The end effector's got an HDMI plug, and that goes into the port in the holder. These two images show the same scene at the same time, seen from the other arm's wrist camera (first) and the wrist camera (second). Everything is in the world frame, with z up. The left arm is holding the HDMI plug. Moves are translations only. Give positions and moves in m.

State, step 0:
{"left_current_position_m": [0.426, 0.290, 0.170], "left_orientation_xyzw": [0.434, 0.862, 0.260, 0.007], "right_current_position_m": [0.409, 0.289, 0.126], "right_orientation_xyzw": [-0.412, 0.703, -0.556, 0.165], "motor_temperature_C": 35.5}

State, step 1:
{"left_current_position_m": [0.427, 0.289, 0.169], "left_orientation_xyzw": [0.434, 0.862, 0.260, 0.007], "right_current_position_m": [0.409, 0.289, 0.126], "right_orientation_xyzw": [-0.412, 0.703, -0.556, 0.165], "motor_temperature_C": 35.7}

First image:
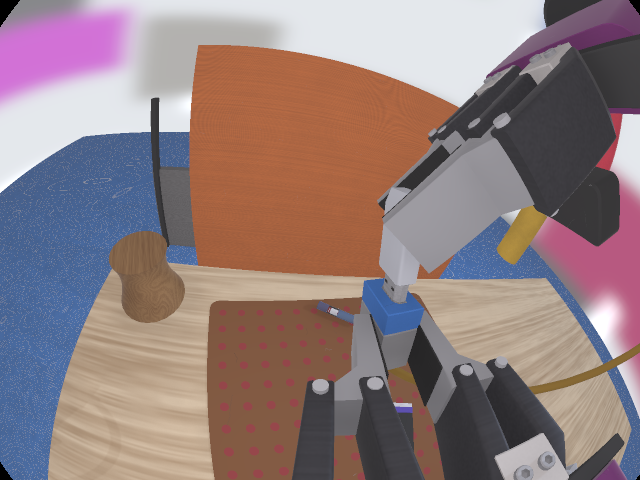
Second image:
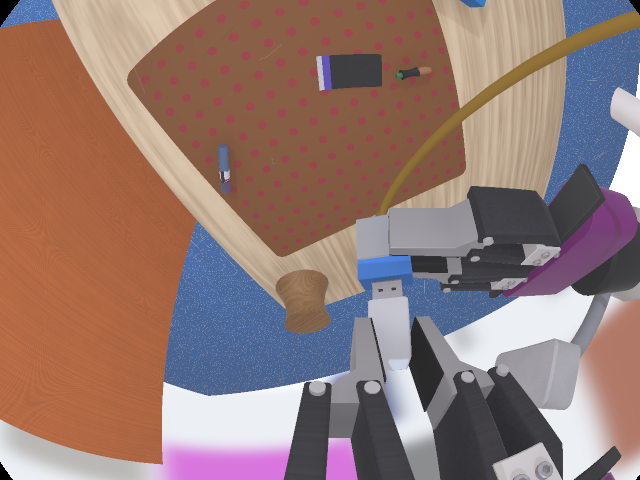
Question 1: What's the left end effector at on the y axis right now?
0.289
